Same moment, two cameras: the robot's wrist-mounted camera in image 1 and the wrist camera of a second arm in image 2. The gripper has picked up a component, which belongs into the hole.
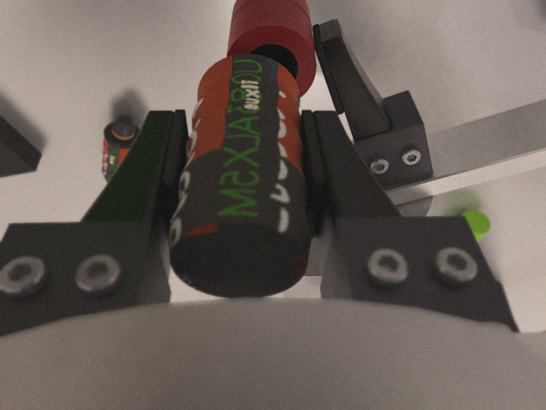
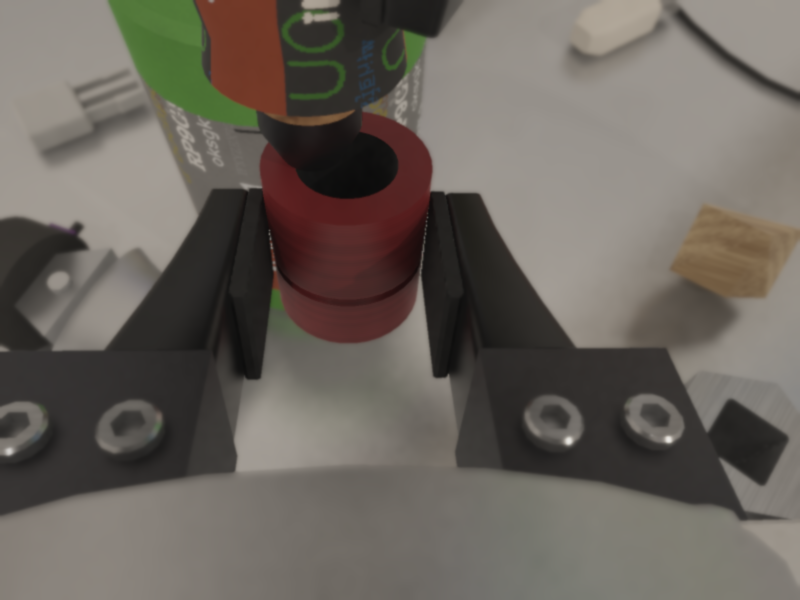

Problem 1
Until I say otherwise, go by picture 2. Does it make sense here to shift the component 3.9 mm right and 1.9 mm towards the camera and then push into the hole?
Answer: Yes. It's already straight, so go ahead.
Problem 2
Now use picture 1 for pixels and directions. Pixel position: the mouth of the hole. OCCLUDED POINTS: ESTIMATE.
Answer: (271, 69)
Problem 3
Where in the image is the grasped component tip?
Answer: (250, 69)
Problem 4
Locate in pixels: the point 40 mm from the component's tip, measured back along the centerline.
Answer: (242, 210)
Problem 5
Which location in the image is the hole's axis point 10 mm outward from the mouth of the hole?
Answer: (271, 97)
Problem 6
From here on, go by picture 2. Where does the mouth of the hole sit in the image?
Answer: (347, 163)
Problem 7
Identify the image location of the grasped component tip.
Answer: (312, 151)
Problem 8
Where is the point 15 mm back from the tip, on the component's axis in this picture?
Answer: (304, 24)
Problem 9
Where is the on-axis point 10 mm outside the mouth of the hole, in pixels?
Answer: (345, 85)
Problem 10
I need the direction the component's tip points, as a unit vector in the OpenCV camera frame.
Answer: [-0.06, 0.61, 0.79]
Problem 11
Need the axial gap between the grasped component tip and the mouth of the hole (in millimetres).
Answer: 0.2 mm
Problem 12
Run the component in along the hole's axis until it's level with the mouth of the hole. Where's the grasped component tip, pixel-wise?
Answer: (312, 152)
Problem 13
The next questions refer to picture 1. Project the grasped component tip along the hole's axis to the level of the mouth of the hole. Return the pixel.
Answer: (250, 69)
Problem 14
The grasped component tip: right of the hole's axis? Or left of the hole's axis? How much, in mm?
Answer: Left, 4.3 mm
